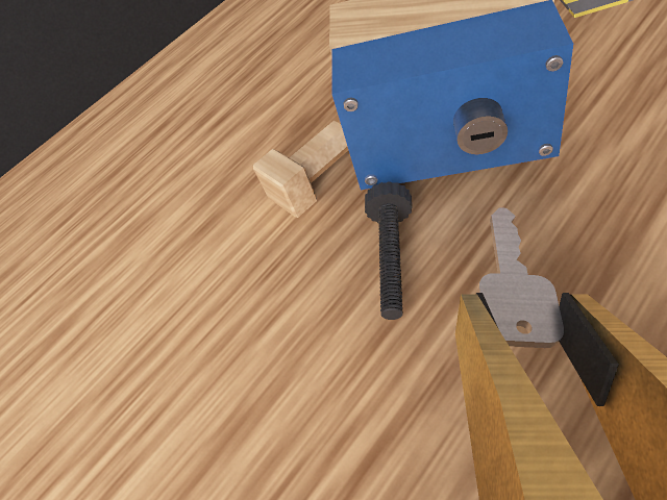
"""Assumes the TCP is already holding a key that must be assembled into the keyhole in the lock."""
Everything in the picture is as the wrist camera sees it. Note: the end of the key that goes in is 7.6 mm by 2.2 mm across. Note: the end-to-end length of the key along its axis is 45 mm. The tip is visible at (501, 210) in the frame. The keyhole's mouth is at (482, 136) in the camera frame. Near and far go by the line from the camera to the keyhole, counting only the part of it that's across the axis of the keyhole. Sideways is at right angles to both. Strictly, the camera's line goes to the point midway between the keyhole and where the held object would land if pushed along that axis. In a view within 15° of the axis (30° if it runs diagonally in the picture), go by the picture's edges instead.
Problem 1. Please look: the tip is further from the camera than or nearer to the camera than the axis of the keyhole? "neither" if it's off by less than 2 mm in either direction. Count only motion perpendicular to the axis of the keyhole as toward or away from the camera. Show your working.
Tip at (501, 210), keyhole at (482, 136)
Gap along the axis ≈ 35.1 mm
Pushed straight in, it lands at (482, 133)
Its miss has a component of 2.1 px nearer to the camera
Scale that way ≈ 2.12 px/mm
Offset = 2.1 / 2.12 = 1.0 mm
Answer: neither
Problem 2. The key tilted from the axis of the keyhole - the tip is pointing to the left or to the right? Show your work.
Tip at (501, 210)
30 mm back along its center line: (516, 294)
If it were straight, that would be at (523, 293)
The difference has a component of 6.9 px to the left
At about 3.86 px/mm, that's 6.9 / 3.86 = 1.8 mm
Its back end leans asin(1.8 / 30) = 3° that way, so its tip points to the right
Answer: Right
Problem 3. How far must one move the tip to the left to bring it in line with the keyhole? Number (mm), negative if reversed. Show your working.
Tip at (501, 210), keyhole at (482, 136)
Gap along the axis ≈ 35.1 mm
Pushed straight in, it lands at (482, 133)
Its miss has a component of 0.6 px to the right
Scale that way ≈ 3.03 px/mm
Offset = 0.6 / 3.03 = 0.2 mm
Answer: 0.2
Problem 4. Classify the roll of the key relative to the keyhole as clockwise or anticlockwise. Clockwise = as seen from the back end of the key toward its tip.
Clockwise
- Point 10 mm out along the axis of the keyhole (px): (487, 156)
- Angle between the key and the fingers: 25°
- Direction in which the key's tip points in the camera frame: [0.06, -0.81, 0.59]
